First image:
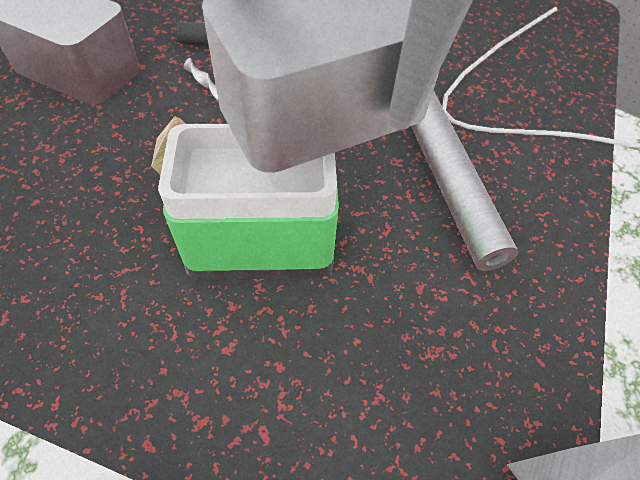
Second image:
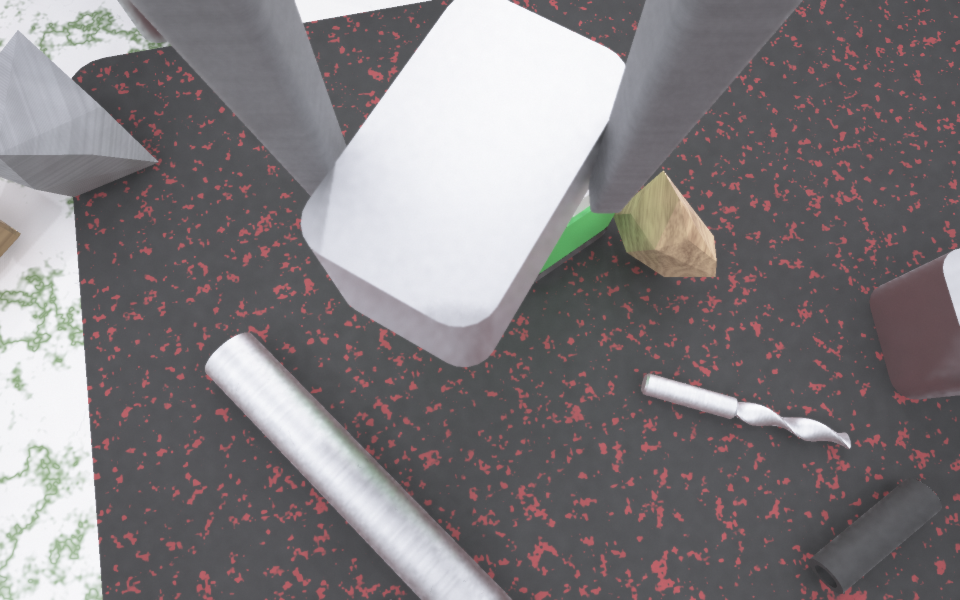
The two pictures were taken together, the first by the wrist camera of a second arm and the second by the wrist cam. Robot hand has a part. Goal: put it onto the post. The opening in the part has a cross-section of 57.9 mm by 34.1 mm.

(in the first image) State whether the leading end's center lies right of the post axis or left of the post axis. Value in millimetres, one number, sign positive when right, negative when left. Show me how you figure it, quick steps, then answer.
Leading end at x=323, y=107, post at x=249, y=158
Gap along the axis ≈ 13.0 mm
Pushed straight on, it lands at x=322, y=136
Its miss has a component of 73.1 px right
Scale that way ≈ 2.93 px/mm
Offset = 73.1 / 2.93 = 24.9 mm
Answer: 24.9
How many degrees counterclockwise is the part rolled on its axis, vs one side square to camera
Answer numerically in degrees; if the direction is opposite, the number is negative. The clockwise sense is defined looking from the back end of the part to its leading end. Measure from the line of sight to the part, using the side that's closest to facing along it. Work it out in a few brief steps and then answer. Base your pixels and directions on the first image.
Across its leading end, its midline runs from x=233, y=135 to x=404, y=81
Square to the camera, that would run from x=228, y=100 to x=418, y=113
So it's rolled about 29° counterclockwise
Answer: 29
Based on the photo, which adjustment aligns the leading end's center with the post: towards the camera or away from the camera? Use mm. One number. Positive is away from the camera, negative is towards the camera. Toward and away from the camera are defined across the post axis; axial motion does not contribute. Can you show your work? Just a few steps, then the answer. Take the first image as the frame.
The first image: leading end at x=323, y=107, post at x=249, y=158
The second image: leading end at x=472, y=223, post at x=525, y=161
Let g be the gap along the axis, d the offset away from the first image's camera, and s the offset to the right in the first image
s ≈ 24.9 mm
In the first image it looks 13.9 mm out along the axis: 0.68 g + 0.73 d - 0.08 s = 13.9
In the second image it looks -15.8 mm out along the axis: 0.48 g - 0.58 d - 0.66 s = -15.8
Solving: g = 13.0 mm, d = 9.7 mm
Answer: -9.7
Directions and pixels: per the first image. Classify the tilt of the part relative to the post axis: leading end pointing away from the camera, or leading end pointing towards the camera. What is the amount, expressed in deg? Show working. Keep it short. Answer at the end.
Leading end at x=323, y=107
30 mm back along its center line: x=328, y=24
If it were straight, that would be at x=327, y=22
The difference has a component of 2.0 px towards the camera
At about 2.17 px/mm, that's 2.0 / 2.17 = 0.9 mm
Its back end leans asin(0.9 / 30) = 2° that way, so its leading end points away from the camera
Answer: away, 2°
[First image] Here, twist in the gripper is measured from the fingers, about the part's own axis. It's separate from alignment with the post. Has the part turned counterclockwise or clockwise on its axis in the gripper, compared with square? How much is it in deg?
clockwise, 31°
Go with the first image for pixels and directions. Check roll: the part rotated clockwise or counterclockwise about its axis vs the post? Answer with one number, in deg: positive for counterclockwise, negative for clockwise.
24
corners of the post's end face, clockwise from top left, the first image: x=170, y=124, x=332, y=123, x=337, y=196, x=156, y=199
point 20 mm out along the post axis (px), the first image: x=243, y=112
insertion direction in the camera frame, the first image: [-0.03, 0.55, 0.83]
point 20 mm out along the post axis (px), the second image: x=534, y=120
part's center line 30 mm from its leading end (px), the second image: x=470, y=158
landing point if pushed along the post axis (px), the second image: x=471, y=243
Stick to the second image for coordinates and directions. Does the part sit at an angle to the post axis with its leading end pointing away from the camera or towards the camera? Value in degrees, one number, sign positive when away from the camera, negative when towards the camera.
-1
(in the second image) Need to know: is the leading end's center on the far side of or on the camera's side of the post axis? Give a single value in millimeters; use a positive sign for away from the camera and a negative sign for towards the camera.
-24.4
